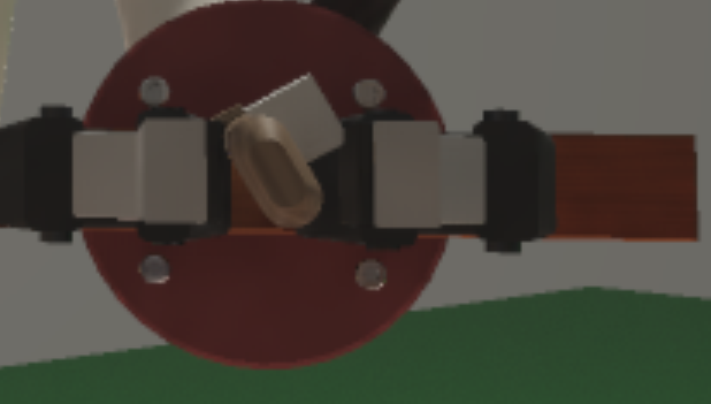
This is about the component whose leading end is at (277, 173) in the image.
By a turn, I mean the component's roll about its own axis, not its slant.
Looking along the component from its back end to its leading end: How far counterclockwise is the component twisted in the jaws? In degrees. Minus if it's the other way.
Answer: -30

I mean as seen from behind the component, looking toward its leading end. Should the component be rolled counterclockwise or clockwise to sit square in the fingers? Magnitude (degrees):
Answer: 30 degrees counterclockwise

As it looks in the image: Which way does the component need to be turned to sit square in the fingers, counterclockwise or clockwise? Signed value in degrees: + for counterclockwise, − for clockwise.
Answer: -30

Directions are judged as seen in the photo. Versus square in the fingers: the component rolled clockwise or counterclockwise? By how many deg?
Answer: 30 degrees counterclockwise

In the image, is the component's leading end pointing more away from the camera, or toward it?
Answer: toward
